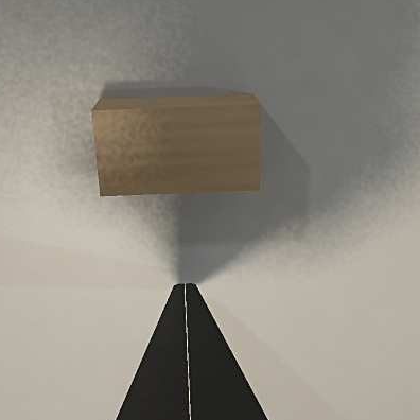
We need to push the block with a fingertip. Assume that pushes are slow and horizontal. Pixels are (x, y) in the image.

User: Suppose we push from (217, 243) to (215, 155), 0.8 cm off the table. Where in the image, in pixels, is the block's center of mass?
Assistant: (178, 144)

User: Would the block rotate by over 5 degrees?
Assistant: Yes
